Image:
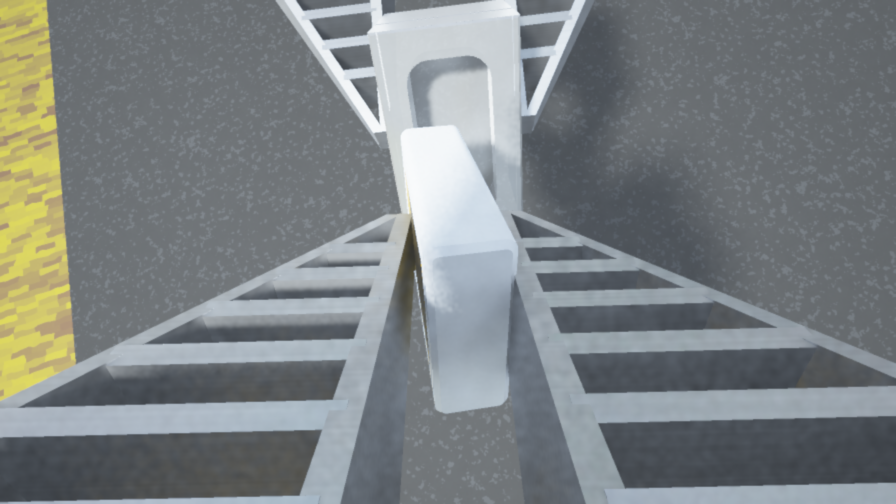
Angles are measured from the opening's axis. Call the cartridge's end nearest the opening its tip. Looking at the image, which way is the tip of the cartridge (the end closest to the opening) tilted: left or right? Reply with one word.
left
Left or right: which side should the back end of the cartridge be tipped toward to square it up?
Left
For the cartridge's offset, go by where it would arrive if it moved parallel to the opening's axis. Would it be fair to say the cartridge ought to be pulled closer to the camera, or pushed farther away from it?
pulled
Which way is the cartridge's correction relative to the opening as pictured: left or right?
Right
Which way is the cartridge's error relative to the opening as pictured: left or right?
Left
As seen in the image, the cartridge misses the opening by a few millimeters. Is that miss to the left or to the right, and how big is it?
To the left, 4 mm
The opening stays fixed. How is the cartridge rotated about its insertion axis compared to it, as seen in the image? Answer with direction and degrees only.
clockwise 4 degrees
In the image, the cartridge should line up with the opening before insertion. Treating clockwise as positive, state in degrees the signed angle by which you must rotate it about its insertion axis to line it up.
-4°
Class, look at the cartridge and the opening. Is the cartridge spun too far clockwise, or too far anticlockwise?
clockwise
